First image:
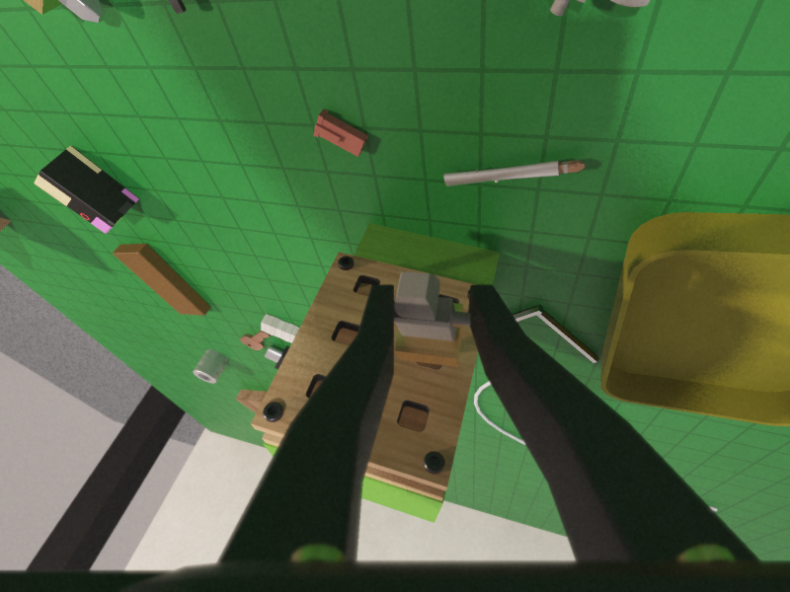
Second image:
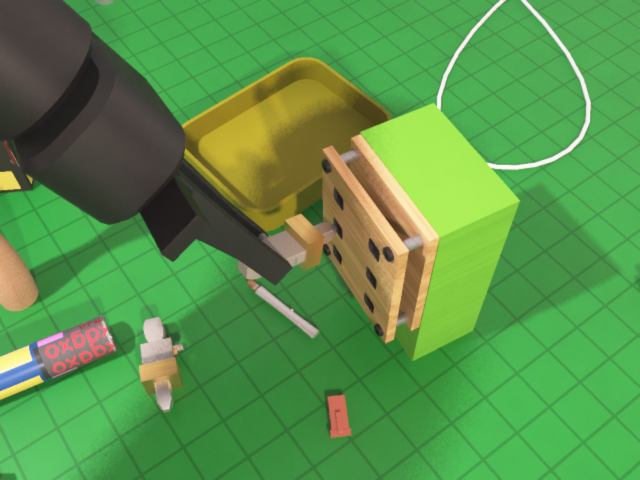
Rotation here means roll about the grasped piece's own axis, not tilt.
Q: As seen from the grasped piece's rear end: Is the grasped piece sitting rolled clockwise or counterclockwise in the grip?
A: clockwise
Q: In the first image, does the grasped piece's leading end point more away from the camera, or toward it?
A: away
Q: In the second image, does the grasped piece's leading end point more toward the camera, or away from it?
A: away
